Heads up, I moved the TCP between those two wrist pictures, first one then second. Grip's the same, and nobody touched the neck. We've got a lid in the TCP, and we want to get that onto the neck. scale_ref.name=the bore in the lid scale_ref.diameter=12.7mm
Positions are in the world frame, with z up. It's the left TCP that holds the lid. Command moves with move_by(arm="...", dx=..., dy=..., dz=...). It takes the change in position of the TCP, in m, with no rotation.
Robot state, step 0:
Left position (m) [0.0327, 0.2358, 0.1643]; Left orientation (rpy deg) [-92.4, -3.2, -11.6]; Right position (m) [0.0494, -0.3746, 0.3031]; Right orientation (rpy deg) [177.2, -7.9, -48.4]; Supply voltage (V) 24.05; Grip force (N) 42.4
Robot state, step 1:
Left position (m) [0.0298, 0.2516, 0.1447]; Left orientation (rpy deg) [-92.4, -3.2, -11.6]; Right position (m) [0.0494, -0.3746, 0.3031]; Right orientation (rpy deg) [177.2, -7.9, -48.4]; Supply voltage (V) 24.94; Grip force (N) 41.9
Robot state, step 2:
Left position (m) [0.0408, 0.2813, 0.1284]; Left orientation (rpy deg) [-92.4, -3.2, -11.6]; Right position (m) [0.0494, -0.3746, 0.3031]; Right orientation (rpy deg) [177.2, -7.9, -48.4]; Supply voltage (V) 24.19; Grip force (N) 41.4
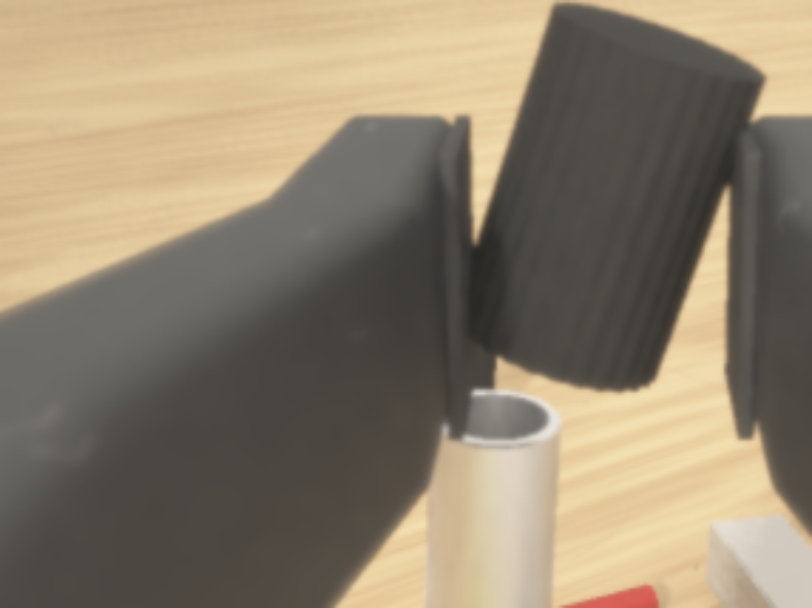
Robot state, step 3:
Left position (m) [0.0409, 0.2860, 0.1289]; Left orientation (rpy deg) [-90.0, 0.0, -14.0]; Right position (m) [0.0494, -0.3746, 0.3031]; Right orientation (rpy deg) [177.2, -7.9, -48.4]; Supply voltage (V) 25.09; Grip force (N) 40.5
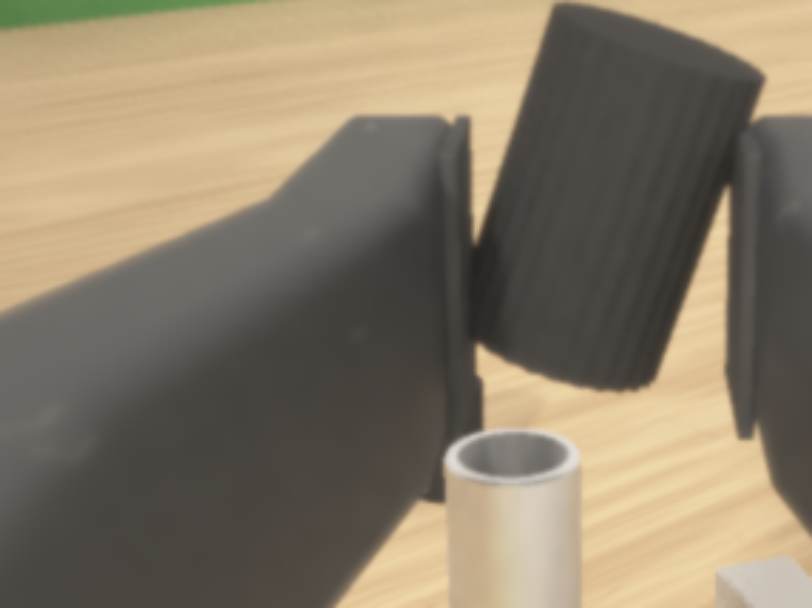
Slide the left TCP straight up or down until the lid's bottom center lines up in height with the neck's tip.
move_by(arm="left", dx=0.0000, dy=0.0000, dz=-0.0124)

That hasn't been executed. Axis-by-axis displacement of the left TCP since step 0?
[0.0082, 0.0502, -0.0354]
